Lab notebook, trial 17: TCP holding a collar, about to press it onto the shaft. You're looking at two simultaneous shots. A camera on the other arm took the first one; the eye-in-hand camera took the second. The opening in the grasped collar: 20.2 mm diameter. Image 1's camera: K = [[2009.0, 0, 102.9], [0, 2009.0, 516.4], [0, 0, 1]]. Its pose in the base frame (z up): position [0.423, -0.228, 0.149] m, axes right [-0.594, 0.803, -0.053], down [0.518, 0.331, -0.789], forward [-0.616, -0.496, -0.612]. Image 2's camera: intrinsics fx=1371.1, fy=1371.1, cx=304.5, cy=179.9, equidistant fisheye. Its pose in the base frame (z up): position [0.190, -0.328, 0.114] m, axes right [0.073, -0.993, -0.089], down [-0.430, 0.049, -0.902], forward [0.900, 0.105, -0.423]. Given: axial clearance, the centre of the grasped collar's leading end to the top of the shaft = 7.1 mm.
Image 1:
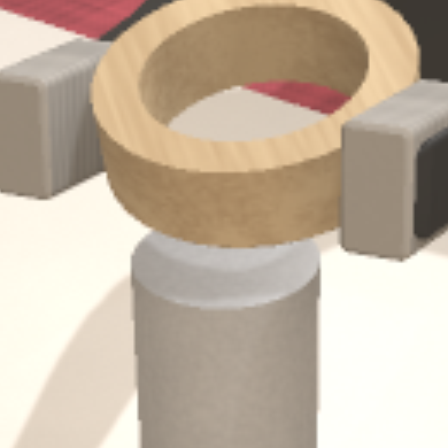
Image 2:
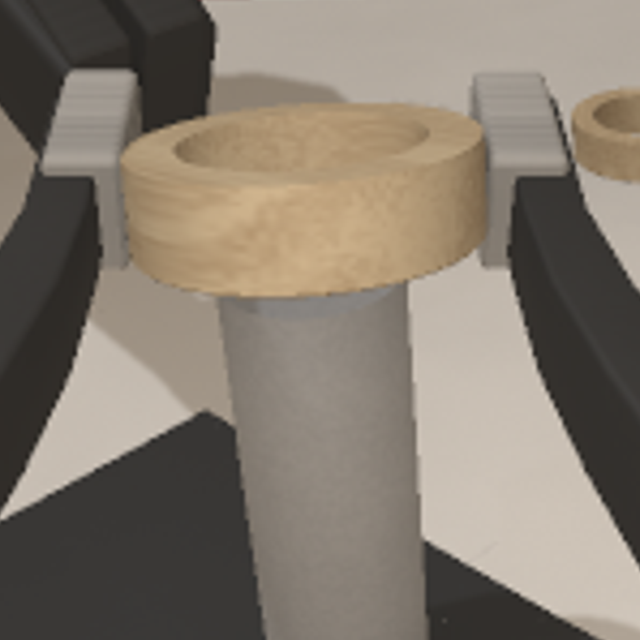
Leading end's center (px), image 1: [263, 147]
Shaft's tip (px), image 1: [225, 258]
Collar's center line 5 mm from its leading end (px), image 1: [256, 101]
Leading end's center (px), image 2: [308, 239]
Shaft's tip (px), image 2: [309, 269]
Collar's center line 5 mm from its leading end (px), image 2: [304, 179]
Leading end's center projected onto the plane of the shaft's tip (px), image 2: [316, 315]
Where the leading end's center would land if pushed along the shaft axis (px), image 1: [263, 217]
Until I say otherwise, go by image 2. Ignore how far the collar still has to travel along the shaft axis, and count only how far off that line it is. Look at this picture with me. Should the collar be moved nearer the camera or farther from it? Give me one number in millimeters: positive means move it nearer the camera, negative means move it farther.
-8.0 mm
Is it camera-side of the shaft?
Yes.
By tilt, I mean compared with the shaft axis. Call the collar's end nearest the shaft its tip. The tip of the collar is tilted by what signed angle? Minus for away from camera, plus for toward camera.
+10.7°
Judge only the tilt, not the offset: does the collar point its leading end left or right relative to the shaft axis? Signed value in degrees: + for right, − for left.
-1.4
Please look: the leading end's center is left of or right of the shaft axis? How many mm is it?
0.2 mm right
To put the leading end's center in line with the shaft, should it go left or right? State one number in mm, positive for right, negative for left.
-0.2
